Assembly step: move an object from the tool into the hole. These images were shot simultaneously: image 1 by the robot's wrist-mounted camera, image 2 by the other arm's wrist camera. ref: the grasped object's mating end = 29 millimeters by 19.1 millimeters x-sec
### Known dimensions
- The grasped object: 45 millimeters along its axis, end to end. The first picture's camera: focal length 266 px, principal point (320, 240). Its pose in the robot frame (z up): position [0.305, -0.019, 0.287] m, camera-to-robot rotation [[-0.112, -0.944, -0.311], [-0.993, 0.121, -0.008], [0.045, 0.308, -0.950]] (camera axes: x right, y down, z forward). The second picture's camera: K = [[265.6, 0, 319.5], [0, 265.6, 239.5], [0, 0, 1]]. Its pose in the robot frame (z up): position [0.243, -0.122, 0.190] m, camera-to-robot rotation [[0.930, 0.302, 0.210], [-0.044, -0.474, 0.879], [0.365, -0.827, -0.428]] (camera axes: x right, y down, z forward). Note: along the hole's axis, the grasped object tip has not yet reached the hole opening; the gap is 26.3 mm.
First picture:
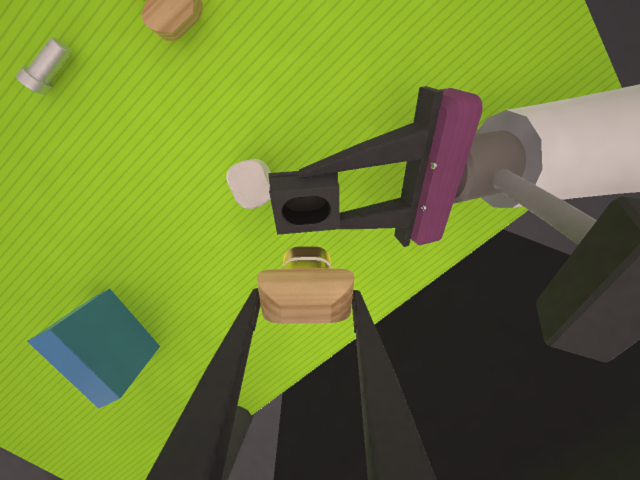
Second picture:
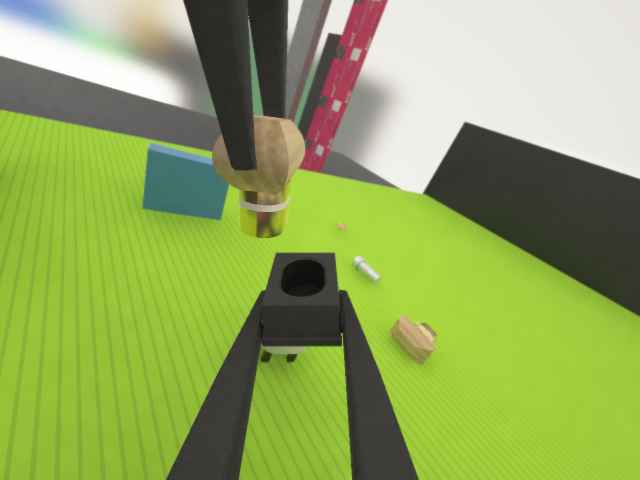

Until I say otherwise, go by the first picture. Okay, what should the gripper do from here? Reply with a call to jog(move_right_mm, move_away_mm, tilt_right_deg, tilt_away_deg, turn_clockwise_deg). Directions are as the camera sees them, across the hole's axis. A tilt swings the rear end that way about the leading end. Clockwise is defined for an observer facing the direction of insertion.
jog(1.9, -17.0, 3, 7, -4)
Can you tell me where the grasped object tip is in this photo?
(307, 258)
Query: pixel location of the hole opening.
(306, 212)
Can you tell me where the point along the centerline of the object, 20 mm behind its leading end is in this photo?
(306, 279)
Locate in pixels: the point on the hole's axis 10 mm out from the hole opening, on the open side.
(307, 220)
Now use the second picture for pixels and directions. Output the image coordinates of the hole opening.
(303, 274)
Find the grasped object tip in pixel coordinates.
(264, 225)
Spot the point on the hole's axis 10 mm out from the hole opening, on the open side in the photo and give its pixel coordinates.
(302, 257)
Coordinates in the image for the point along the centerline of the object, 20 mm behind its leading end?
(266, 182)
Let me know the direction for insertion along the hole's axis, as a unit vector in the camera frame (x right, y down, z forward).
[0.00, 0.88, 0.48]
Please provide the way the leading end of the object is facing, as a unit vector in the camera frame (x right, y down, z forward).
[-0.13, 0.90, 0.43]
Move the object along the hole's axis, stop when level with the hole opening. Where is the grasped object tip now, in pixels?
(270, 272)
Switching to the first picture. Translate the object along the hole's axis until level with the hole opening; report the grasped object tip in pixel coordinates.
(305, 232)
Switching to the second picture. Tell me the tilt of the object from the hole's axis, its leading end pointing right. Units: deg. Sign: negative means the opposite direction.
-8
